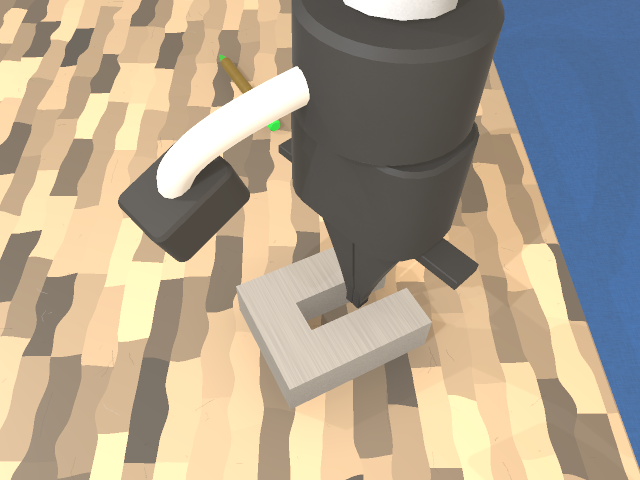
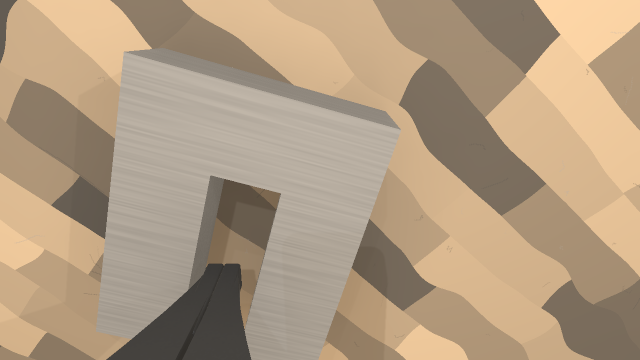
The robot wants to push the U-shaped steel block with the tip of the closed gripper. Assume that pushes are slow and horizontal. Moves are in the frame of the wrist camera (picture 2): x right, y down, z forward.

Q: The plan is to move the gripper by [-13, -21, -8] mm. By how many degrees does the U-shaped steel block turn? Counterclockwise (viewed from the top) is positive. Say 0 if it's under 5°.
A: -19
